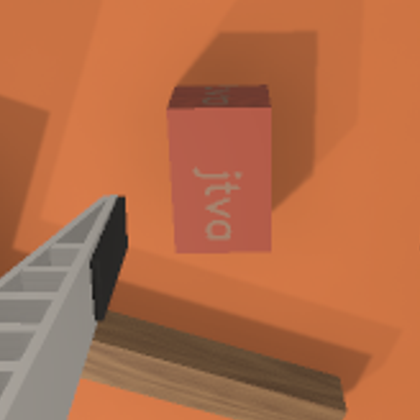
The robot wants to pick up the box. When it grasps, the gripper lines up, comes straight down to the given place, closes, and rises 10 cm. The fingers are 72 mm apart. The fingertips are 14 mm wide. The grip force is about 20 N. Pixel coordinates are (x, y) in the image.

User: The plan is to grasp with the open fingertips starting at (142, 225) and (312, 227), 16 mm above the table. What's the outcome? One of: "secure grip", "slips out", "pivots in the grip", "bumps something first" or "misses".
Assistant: secure grip
